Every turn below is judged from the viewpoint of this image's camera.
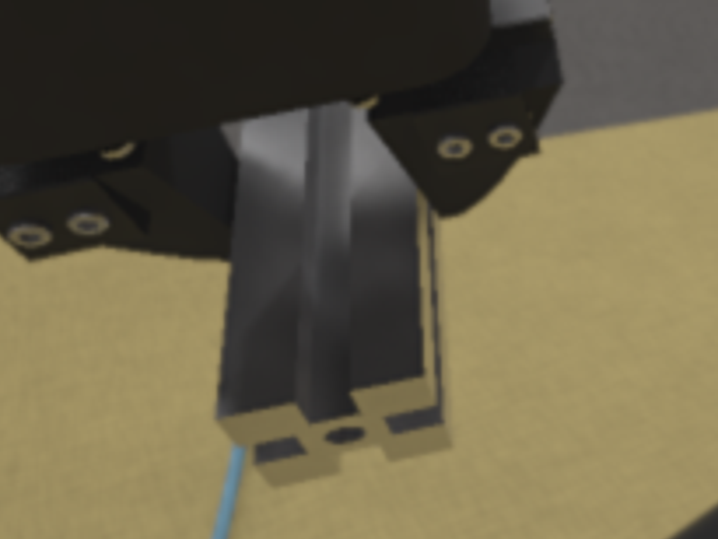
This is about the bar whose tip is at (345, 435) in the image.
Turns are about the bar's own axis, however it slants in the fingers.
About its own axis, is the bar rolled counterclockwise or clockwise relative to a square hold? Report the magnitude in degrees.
5° clockwise
